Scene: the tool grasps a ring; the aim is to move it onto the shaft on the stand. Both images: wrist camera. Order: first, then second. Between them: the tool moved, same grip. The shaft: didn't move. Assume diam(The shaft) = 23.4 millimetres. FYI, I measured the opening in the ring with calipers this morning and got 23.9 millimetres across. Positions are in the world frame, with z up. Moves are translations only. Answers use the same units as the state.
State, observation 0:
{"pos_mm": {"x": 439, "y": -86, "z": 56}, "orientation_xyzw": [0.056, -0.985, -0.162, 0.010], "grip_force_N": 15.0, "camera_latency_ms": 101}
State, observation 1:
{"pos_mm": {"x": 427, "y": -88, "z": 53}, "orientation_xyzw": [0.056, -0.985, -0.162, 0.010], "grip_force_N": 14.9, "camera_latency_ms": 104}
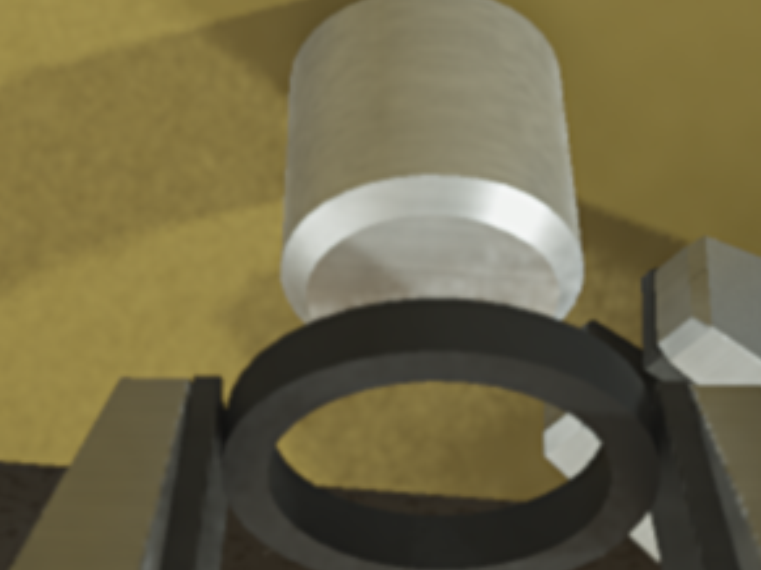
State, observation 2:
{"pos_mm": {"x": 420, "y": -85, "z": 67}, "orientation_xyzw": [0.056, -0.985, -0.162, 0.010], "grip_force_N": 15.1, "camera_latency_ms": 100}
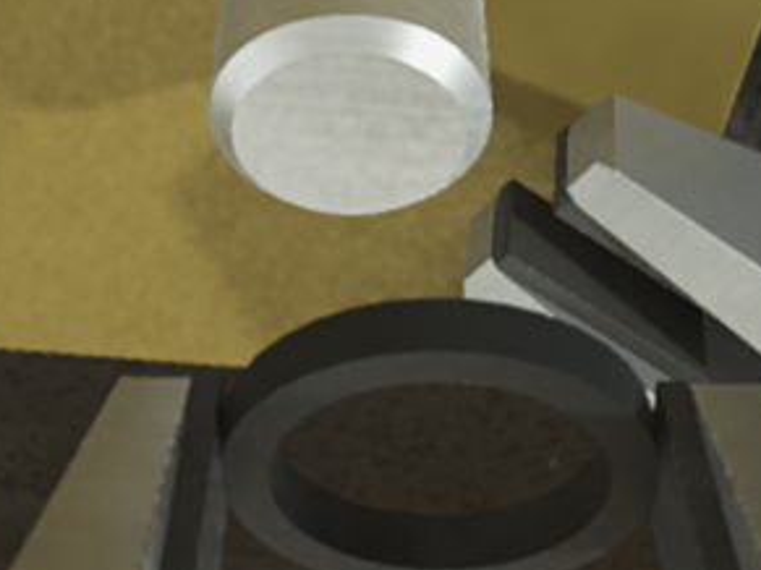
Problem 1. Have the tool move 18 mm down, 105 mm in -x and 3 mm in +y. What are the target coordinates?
{"x": 315, "y": -82, "z": 49}
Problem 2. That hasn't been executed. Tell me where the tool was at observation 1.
{"x": 427, "y": -88, "z": 53}
